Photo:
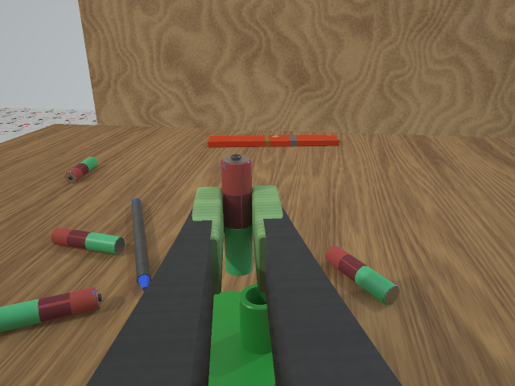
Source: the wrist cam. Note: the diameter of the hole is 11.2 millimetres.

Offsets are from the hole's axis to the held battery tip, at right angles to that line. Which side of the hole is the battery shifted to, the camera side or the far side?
The far side, 4 mm.
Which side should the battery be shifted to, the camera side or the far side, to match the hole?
The camera side, 4 mm.
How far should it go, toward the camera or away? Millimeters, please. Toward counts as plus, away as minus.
+4 mm
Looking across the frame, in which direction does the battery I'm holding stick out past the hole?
To the left.
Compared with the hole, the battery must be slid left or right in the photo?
Right
